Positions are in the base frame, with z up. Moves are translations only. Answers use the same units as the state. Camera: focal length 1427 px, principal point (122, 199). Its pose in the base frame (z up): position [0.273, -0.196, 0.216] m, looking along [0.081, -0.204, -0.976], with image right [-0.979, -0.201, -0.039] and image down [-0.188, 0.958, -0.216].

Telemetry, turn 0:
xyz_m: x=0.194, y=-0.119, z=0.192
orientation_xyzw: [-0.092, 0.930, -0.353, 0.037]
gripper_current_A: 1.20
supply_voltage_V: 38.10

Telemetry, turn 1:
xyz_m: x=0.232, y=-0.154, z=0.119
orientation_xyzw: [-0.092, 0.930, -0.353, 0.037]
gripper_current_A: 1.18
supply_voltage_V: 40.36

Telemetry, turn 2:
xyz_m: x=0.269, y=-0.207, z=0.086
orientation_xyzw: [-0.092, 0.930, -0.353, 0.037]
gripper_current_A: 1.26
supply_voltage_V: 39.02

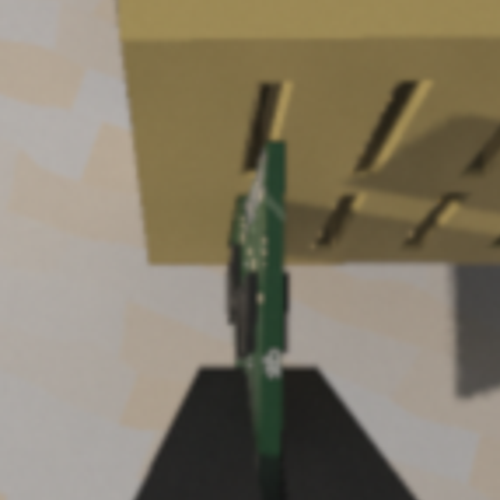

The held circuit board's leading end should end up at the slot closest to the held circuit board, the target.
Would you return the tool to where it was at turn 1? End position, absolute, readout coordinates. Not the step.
x=0.232, y=-0.154, z=0.119
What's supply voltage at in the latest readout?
39.02 V
